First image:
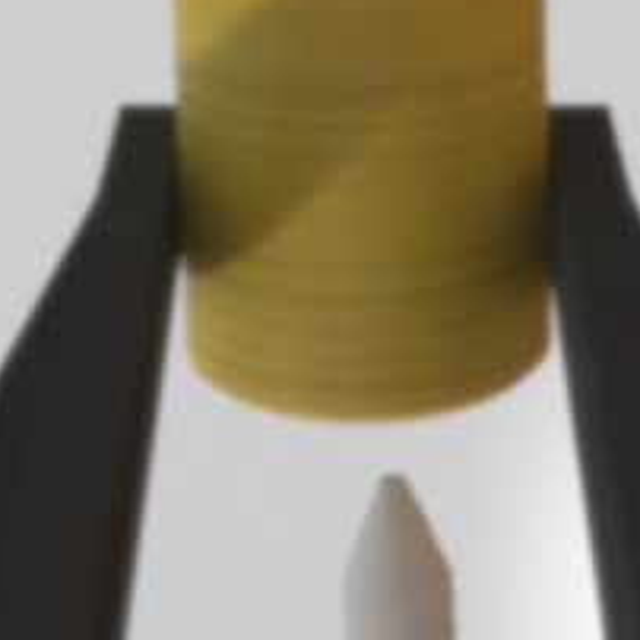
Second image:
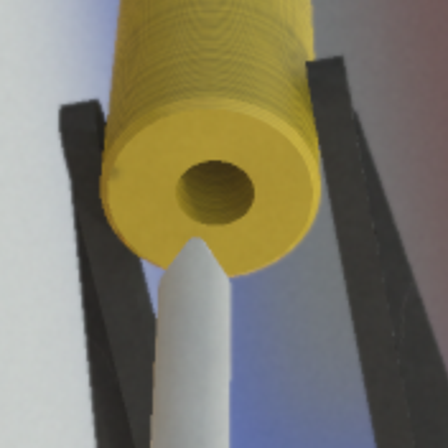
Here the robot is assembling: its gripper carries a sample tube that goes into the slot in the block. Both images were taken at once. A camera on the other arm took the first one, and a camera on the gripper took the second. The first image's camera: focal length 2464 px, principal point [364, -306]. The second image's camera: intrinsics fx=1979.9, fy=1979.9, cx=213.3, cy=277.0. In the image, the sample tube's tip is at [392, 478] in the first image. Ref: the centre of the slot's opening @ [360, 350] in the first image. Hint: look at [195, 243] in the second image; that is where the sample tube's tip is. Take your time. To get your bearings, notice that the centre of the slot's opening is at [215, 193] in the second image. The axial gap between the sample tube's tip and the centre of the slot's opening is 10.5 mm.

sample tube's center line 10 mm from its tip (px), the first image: [399, 608]
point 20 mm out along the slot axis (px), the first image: [368, 599]
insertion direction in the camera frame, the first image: [-0.03, -0.99, -0.14]
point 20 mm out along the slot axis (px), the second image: [212, 292]
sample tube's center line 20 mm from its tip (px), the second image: [192, 363]
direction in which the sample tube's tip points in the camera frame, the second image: [0.01, -0.68, 0.73]
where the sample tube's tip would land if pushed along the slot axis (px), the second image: [197, 193]
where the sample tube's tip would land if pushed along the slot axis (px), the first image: [389, 347]

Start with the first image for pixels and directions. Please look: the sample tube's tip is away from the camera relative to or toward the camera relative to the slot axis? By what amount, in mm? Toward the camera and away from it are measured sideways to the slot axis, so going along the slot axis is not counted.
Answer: 0.3 mm away

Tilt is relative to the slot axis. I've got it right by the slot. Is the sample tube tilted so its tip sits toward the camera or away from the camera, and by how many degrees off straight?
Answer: Tip away from the camera, 6°

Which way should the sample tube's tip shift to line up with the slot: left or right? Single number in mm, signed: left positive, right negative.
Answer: 2.1

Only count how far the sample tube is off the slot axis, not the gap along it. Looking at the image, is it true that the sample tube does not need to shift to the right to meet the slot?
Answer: Yes

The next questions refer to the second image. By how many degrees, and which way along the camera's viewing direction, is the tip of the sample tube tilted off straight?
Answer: 6° toward the camera

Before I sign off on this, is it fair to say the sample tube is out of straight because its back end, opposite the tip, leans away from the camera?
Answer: Yes
